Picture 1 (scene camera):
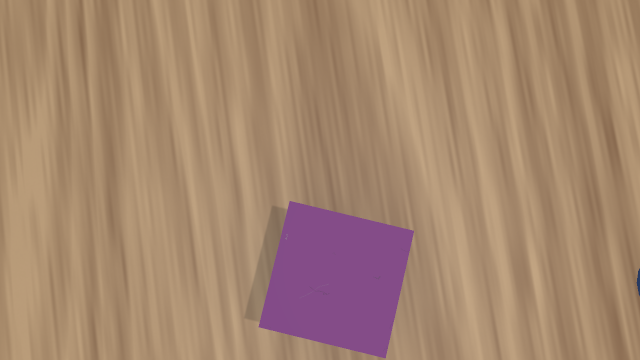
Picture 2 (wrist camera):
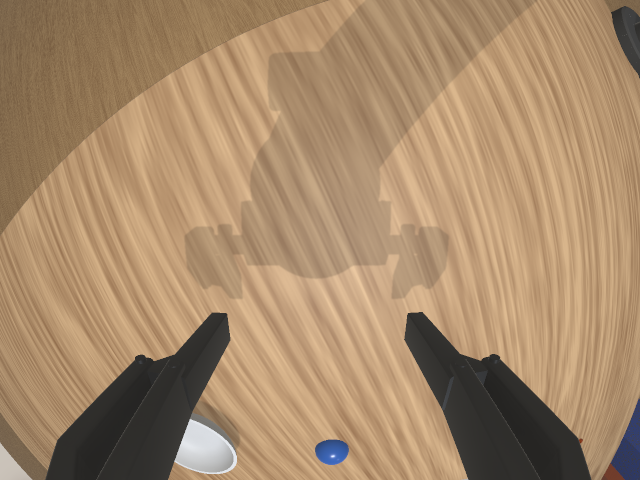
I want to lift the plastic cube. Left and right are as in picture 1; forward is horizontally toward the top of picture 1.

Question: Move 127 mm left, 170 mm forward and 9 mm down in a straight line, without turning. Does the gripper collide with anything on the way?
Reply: Yes.
